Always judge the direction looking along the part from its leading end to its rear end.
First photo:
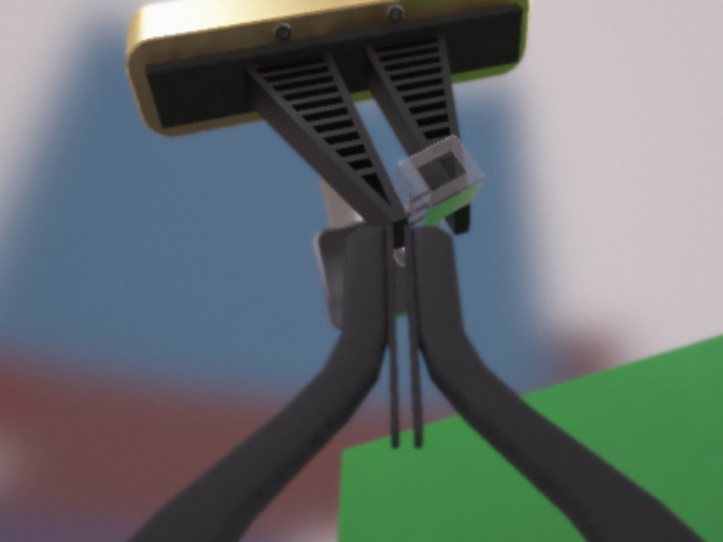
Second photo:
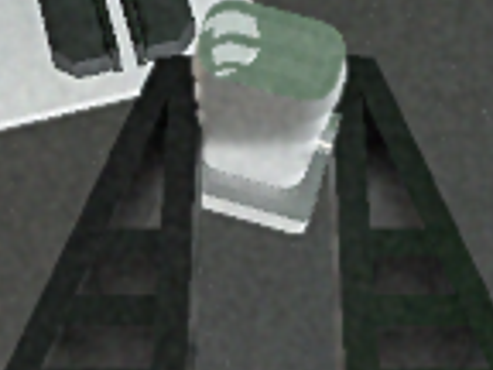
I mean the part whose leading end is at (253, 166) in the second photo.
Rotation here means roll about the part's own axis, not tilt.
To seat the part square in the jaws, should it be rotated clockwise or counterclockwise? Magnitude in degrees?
clockwise, 16°
